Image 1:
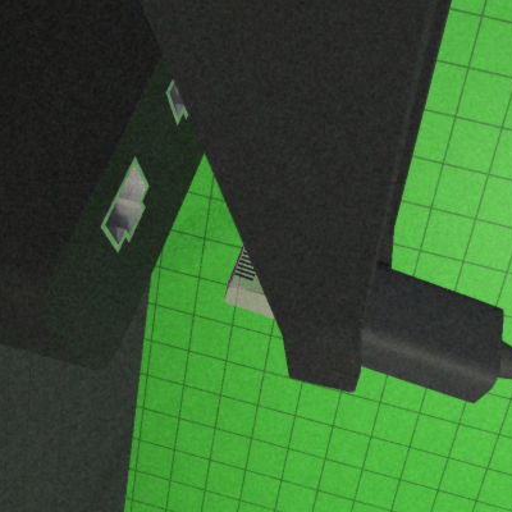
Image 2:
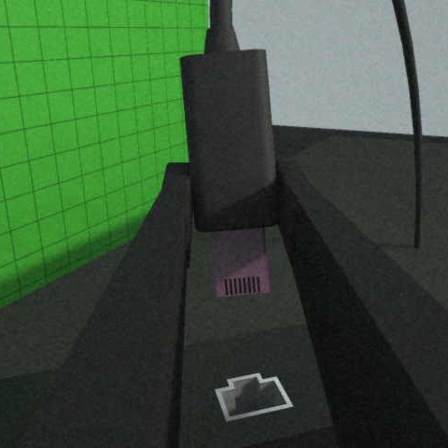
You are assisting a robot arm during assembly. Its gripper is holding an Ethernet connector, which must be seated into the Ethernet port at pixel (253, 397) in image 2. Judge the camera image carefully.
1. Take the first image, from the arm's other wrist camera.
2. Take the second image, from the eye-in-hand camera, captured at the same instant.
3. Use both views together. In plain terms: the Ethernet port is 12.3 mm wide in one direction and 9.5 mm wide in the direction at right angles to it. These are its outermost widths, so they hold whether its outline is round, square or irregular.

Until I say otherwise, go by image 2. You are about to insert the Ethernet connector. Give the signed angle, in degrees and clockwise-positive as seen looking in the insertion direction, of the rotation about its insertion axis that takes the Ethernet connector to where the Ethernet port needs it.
-13°
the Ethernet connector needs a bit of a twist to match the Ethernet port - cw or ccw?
ccw
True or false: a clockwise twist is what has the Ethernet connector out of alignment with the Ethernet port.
True
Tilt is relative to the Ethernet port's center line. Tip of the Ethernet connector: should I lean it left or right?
Left.
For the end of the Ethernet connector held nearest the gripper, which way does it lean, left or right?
left
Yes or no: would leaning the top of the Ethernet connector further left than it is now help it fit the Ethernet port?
no
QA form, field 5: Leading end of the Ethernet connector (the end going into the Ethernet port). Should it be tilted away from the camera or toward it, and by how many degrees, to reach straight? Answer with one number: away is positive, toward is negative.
12°
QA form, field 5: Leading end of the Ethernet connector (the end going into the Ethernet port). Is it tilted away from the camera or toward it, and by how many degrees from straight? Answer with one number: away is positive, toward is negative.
-12°
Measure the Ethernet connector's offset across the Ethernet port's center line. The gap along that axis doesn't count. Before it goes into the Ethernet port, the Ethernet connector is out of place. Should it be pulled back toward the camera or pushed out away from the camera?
Pulled back
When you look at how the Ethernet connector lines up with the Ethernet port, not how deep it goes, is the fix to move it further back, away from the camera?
No
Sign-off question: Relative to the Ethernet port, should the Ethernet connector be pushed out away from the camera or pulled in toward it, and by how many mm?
In toward the camera, 11 mm
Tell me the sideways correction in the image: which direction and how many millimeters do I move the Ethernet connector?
Right, 2 mm
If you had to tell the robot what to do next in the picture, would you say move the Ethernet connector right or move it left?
I'd say move it right.
